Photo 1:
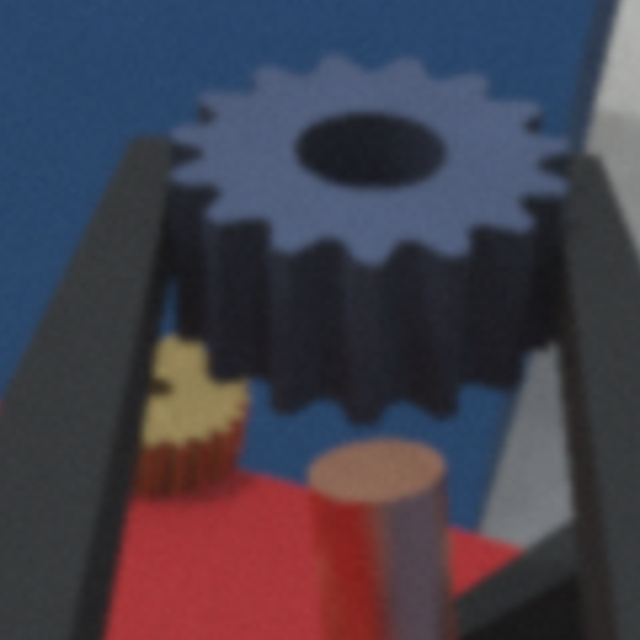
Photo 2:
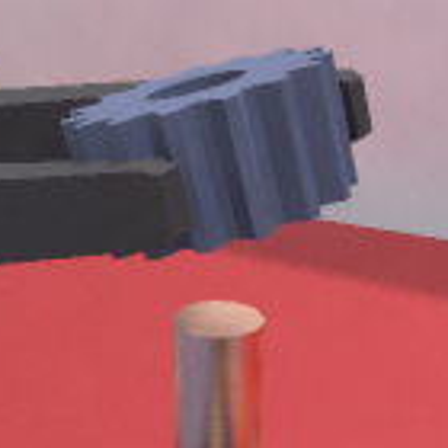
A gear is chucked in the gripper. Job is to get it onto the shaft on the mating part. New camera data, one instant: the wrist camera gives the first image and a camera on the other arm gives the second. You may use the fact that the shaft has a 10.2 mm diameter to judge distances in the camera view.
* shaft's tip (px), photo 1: (376,470)
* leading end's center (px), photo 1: (364,306)
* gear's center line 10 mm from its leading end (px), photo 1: (369,190)
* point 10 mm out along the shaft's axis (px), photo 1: (366,346)
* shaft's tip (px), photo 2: (218,318)
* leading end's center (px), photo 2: (228,212)
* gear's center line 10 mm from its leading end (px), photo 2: (204,117)
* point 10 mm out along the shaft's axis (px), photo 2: (218,232)
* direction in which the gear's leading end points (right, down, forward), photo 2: [0.24, 0.86, 0.45]
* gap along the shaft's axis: 13 mm
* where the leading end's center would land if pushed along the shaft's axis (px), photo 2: (227,322)
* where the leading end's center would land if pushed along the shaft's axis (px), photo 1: (377,462)
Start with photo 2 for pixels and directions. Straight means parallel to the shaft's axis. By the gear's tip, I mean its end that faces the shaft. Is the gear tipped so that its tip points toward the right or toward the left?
Its tip points toward the right.
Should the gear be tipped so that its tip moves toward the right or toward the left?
Its tip should move toward the left.
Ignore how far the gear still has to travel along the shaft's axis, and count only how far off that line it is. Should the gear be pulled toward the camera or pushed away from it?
pushed
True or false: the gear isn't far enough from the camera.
True
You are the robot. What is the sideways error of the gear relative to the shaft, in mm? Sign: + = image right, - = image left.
+1 mm
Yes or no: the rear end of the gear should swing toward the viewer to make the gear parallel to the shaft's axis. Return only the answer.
yes
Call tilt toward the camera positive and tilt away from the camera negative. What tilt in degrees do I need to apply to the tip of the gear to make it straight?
-4°
